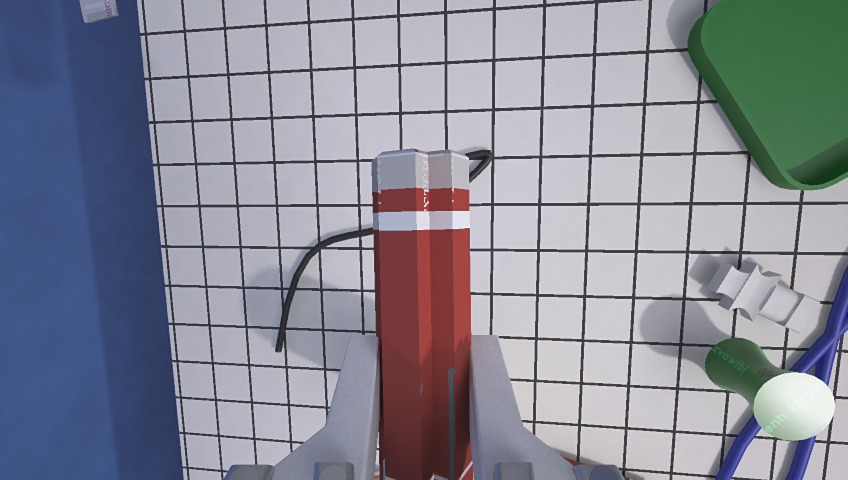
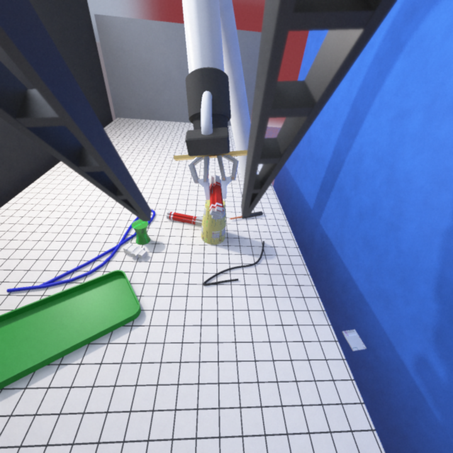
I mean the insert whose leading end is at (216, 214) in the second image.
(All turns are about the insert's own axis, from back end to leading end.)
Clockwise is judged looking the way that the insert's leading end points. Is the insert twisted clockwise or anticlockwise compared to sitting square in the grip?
Anticlockwise
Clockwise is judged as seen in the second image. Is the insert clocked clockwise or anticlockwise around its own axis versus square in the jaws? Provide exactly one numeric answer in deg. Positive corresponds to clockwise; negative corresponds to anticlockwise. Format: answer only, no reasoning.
29
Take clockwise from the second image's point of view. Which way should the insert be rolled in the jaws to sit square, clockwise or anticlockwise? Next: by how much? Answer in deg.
29° anticlockwise
